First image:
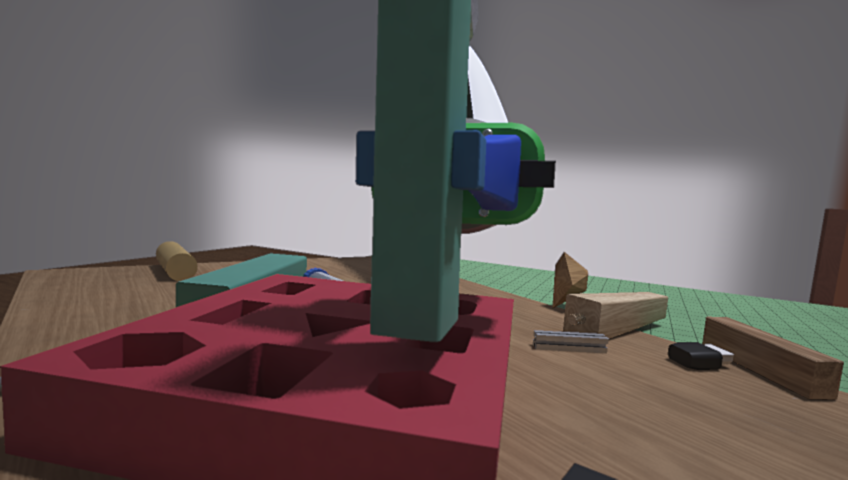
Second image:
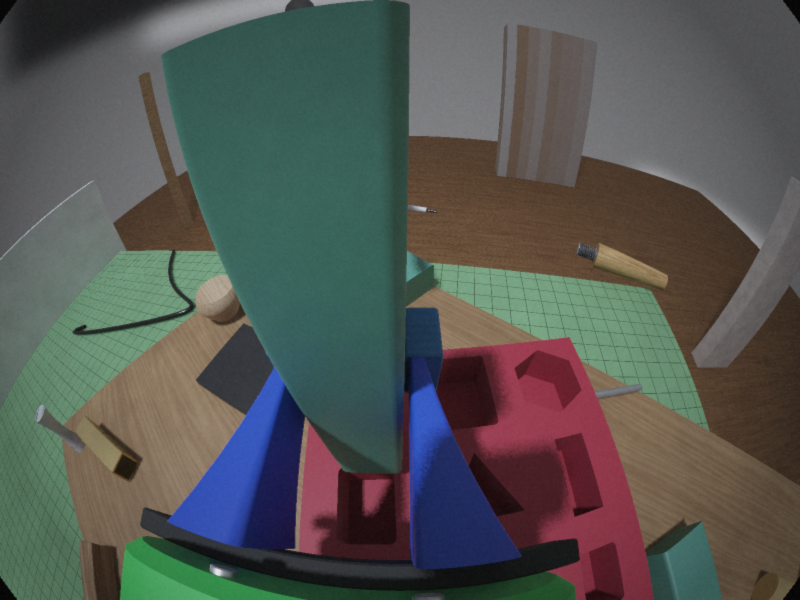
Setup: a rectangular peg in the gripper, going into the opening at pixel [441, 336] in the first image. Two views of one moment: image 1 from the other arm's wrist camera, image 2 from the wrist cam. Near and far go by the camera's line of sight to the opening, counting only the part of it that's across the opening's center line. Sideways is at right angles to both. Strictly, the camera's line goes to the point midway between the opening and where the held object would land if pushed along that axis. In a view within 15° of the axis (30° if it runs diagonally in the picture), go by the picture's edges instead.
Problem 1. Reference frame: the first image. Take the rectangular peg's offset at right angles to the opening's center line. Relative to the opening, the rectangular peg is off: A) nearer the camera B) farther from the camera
A

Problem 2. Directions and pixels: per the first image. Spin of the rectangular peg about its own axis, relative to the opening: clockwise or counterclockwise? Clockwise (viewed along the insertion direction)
Clockwise
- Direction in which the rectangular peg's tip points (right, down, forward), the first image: [-0.04, 0.99, 0.09]
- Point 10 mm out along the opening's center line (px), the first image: (442, 316)
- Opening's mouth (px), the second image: (365, 505)

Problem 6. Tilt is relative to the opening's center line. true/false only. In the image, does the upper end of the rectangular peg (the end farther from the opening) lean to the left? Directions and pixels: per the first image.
true
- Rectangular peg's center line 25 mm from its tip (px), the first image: (419, 264)
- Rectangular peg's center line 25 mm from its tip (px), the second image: (368, 412)
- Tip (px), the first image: (416, 325)

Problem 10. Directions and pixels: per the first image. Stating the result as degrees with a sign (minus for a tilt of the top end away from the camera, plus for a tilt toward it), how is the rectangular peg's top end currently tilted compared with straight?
-2°

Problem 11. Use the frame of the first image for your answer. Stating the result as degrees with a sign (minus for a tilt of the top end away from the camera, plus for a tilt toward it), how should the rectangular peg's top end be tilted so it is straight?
+2°

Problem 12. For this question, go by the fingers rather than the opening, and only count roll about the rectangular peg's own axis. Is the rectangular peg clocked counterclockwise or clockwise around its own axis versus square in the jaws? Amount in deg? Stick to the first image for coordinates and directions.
0°
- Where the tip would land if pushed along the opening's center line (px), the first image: (414, 358)
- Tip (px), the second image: (373, 433)
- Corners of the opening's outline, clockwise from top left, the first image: (421, 322), (474, 328), (465, 354), (402, 346)
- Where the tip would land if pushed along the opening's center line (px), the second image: (376, 443)
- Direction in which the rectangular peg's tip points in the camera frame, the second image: [0.00, 0.71, 0.71]
